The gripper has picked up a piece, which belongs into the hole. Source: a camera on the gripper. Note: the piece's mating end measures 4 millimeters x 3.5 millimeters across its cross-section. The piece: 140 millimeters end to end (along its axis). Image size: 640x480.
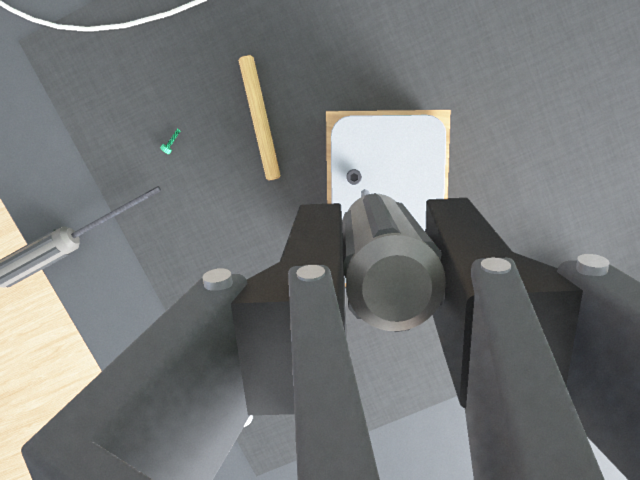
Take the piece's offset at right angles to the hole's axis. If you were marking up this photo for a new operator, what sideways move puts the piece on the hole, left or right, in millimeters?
Left, 3.0 mm

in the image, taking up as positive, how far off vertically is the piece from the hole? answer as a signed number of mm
-1.4 mm

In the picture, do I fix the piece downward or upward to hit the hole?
Fix it upward in the picture.

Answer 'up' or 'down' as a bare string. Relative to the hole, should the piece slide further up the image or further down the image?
up
